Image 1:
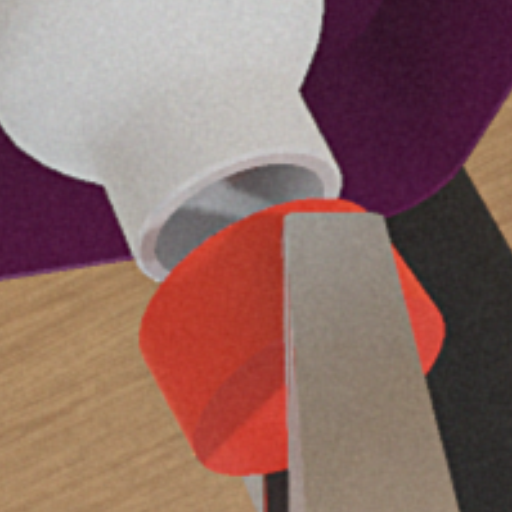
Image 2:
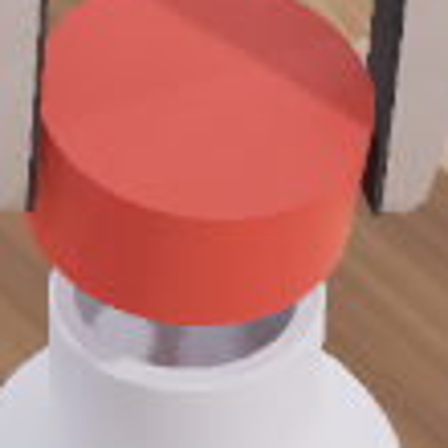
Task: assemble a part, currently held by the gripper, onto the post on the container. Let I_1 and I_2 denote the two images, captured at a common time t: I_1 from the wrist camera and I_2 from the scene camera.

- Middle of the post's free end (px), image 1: (240,223)
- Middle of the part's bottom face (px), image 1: (259,292)
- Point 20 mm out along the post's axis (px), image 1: (310,373)
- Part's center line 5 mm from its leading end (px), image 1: (280,327)
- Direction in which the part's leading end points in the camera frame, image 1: [-0.41, -0.75, 0.52]
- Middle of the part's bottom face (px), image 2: (185,203)
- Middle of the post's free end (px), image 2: (186,287)
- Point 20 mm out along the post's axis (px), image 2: (190,121)
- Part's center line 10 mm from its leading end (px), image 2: (199,124)
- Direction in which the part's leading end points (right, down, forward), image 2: [-0.02, 0.61, 0.79]
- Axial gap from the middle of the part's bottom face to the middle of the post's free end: 9.1 mm
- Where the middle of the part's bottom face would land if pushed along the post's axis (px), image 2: (183,276)
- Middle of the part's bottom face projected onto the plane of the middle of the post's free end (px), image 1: (228,227)
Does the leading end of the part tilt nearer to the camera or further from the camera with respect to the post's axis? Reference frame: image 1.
Further
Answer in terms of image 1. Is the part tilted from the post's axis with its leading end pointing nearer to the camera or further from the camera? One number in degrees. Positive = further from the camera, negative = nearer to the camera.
4
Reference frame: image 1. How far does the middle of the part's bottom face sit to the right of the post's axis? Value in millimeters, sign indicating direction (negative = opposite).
-1.3
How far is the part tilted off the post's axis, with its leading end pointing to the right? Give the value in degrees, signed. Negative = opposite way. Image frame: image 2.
-6
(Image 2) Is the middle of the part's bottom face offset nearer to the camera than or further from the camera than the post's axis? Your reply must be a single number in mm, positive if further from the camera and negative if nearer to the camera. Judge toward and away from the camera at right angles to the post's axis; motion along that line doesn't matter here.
1.3
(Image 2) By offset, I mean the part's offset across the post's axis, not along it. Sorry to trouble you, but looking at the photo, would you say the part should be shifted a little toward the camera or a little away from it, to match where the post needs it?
toward
